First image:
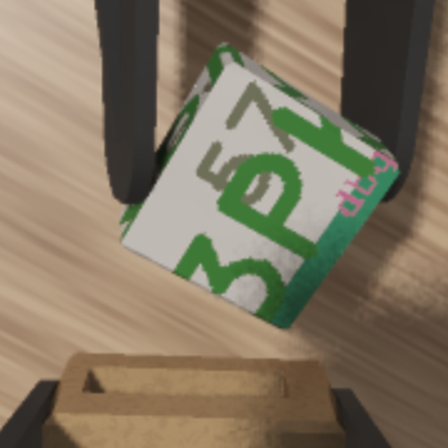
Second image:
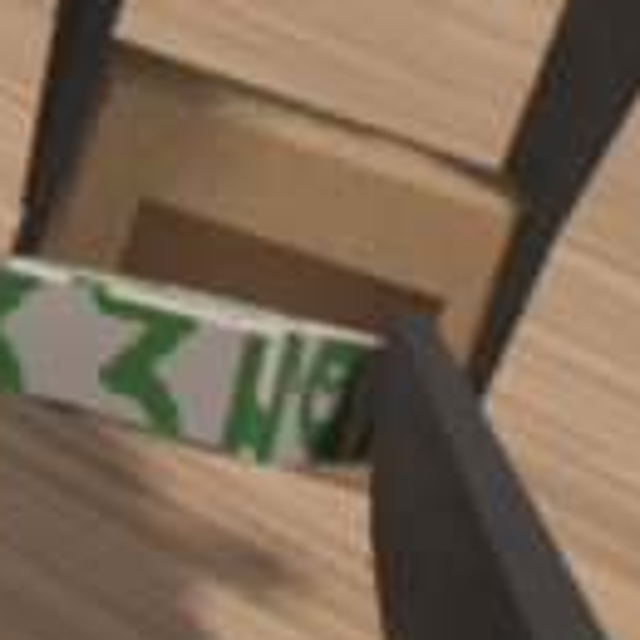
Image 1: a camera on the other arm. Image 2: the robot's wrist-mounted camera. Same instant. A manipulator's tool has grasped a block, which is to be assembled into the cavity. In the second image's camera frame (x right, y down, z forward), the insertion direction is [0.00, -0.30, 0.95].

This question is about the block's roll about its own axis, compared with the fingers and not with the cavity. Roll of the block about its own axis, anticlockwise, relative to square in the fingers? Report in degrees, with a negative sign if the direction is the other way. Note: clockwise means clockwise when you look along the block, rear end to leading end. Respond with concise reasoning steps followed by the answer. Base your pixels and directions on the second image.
Across its leading end, its midline runs from (241, 416) to (264, 319)
Square in the fingers, that would run from (249, 417) to (255, 318)
So it's rolled about 11° clockwise
=> -11
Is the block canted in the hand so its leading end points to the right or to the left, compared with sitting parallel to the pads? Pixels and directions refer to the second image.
Right
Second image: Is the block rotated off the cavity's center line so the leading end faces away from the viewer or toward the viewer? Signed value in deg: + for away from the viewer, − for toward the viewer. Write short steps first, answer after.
Leading end at (252, 367)
20 mm back along its center line: (147, 356)
If it were straight, that would be at (257, 445)
The difference has a component of 86.4 px toward the viewer
At about 12.71 px/mm, that's 86.4 / 12.71 = 6.8 mm
Its rear end leans asin(6.8 / 20) = 20° that way, so its leading end points away from the viewer
=> 20
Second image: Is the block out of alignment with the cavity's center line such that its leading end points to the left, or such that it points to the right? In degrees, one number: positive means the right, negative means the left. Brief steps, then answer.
Leading end at (252, 367)
20 mm back along its center line: (147, 356)
If it were straight, that would be at (257, 445)
The difference has a component of 103.0 px to the left
At about 13.34 px/mm, that's 103.0 / 13.34 = 7.7 mm
Its rear end leans asin(7.7 / 20) = 23° that way, so its leading end points to the right
=> 23
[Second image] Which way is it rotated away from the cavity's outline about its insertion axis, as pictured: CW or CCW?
CCW
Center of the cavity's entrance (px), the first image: (186, 382)
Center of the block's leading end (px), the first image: (201, 276)
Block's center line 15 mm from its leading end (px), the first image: (259, 187)
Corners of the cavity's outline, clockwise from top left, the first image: (89, 366), (284, 372), (290, 398), (81, 392)
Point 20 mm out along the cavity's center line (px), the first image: (190, 243)
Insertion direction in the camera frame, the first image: [-0.04, 0.92, 0.38]
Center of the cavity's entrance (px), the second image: (272, 310)
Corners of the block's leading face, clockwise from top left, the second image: (133, 285), (403, 355), (379, 454), (110, 379)
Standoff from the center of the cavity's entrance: 15.1 mm
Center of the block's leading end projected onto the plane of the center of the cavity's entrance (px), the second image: (249, 319)
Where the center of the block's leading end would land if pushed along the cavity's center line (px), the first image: (198, 379)
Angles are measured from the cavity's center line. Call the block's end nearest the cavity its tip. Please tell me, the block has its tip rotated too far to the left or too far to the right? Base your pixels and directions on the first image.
Too far to the left.
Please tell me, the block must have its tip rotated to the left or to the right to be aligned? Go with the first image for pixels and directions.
To the right.
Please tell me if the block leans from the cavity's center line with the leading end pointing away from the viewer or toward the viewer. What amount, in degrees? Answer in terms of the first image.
10° away
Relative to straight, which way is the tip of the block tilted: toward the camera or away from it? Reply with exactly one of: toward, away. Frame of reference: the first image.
away
